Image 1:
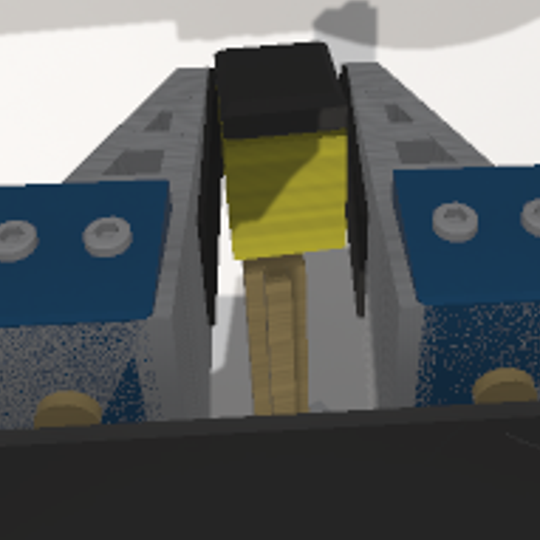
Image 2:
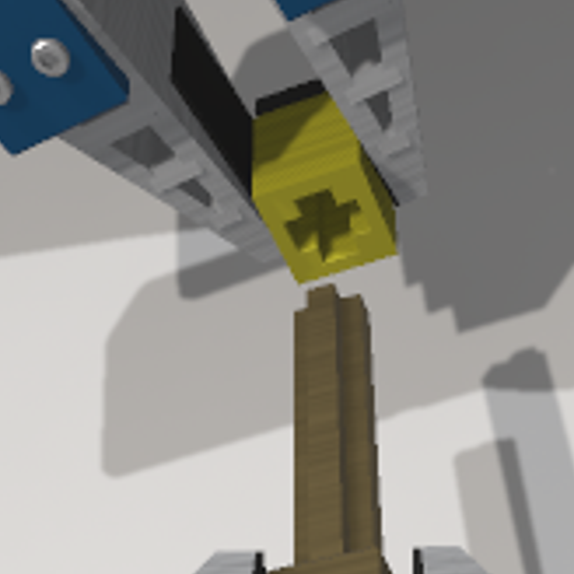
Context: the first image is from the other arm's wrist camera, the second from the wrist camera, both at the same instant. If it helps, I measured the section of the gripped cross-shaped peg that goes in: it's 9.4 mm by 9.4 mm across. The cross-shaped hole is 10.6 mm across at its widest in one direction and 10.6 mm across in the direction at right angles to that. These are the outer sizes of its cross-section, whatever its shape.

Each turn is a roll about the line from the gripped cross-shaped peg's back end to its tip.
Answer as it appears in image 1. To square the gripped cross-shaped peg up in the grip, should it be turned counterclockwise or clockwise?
counterclockwise
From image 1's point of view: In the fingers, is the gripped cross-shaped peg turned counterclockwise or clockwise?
clockwise
